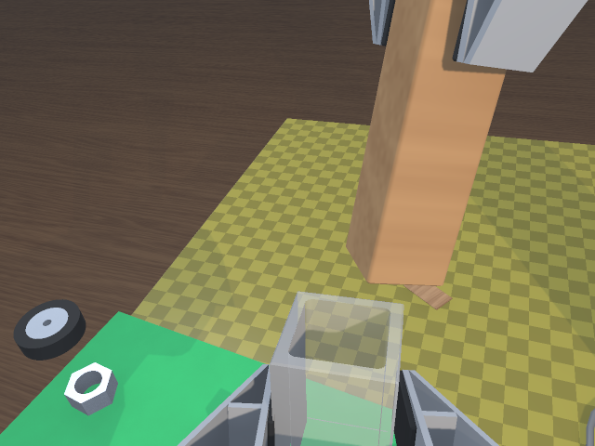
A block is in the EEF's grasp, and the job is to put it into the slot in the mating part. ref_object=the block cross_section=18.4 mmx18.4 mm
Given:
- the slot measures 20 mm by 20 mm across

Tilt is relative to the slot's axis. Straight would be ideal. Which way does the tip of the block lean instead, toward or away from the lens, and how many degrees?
Toward the lens, 6.4°
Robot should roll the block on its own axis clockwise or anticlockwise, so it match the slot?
clockwise
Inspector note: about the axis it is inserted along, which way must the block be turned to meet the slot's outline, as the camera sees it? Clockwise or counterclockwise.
clockwise
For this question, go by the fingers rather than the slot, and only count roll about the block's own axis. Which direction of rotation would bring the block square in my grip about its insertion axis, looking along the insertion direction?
Counterclockwise
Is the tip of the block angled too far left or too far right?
Too far left
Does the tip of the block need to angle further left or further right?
Further right
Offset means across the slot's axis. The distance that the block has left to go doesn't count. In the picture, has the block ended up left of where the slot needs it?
No
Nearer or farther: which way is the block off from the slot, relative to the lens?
Farther
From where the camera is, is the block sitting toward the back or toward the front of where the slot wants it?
back
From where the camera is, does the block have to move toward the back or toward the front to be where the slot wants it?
front
